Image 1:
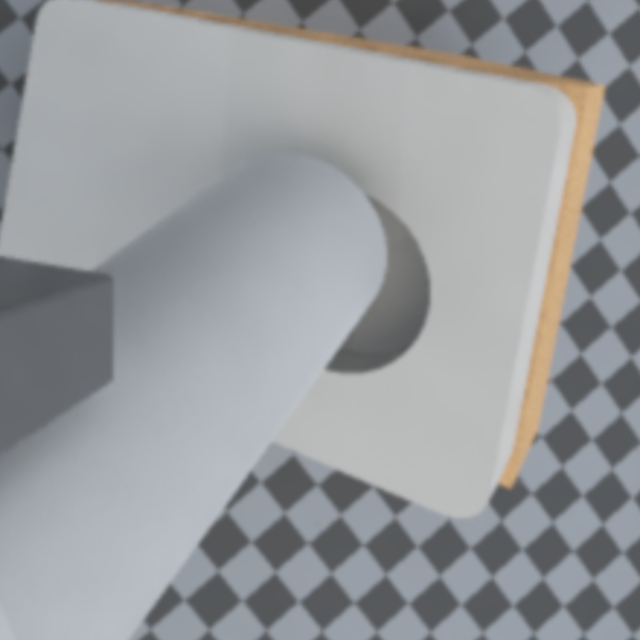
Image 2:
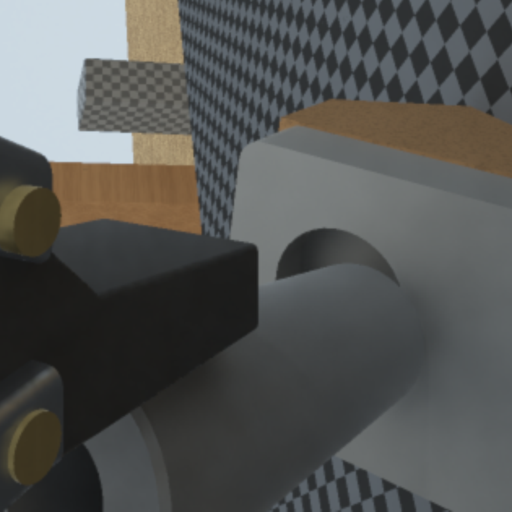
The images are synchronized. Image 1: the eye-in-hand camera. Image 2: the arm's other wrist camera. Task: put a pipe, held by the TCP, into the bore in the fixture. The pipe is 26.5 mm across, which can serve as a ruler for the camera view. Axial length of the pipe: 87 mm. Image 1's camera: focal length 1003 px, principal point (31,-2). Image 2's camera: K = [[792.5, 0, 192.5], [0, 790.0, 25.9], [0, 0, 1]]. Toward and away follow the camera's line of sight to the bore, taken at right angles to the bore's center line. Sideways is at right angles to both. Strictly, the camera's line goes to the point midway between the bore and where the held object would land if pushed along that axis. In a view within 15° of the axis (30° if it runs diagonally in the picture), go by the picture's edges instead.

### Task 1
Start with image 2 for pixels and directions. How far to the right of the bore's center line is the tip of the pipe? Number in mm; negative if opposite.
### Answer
7.3

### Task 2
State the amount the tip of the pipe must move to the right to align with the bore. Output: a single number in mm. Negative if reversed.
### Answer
-7.3

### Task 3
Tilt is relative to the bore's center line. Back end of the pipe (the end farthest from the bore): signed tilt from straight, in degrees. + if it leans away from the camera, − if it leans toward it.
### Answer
-10.3°

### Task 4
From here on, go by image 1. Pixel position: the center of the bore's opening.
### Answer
(334,278)

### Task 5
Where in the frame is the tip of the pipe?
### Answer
(293,239)

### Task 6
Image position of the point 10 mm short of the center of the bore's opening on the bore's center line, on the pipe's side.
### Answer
(312,291)

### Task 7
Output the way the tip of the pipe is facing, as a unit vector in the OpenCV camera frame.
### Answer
[0.56, -0.16, 0.81]

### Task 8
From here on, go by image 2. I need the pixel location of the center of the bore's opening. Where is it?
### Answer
(336,295)

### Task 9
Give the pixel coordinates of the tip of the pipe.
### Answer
(354,335)

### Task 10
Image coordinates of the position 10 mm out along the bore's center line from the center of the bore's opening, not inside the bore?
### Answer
(316,313)

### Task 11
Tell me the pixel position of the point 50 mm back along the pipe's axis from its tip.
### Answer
(230,399)

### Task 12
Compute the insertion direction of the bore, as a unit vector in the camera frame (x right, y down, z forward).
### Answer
[0.53, -0.06, 0.84]

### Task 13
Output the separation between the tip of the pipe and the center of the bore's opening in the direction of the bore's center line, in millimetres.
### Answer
3.8 mm

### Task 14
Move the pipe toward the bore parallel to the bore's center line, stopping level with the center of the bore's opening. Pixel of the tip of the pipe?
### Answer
(361,327)

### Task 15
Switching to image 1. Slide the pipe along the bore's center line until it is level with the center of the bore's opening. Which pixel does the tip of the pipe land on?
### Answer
(302,235)
